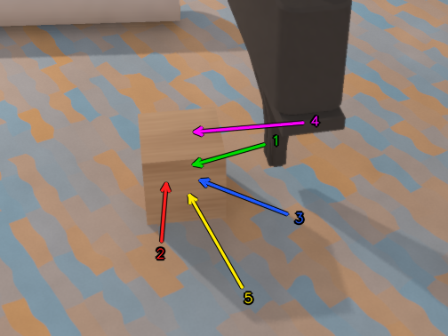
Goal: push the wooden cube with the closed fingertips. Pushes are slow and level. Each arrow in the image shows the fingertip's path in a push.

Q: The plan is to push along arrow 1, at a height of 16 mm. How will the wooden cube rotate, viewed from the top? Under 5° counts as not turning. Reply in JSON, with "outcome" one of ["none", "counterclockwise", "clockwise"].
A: {"outcome": "none"}
